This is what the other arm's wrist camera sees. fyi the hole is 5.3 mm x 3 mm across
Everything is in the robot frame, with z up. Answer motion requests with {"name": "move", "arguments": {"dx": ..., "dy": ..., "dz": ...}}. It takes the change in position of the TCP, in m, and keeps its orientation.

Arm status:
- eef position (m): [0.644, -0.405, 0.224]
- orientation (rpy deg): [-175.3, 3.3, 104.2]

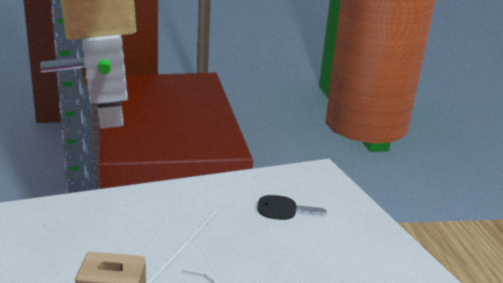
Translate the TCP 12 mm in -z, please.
{"name": "move", "arguments": {"dx": 0.000, "dy": 0.000, "dz": -0.012}}
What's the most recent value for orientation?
[-175.3, 3.3, 104.2]
